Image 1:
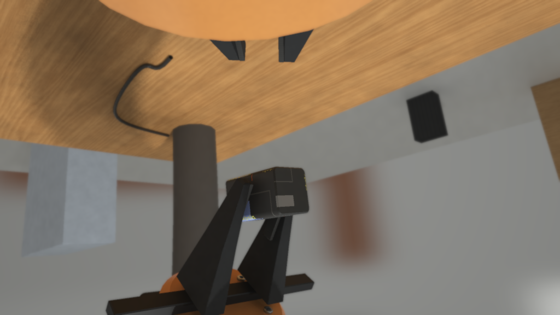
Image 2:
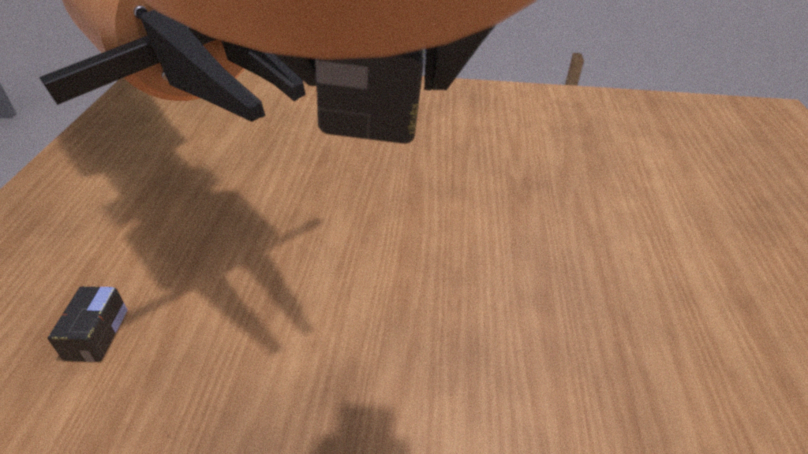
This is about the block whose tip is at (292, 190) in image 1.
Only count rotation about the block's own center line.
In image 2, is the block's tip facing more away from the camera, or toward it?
Away

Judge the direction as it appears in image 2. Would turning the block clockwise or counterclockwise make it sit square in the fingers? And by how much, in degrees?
Counterclockwise, 4.1°
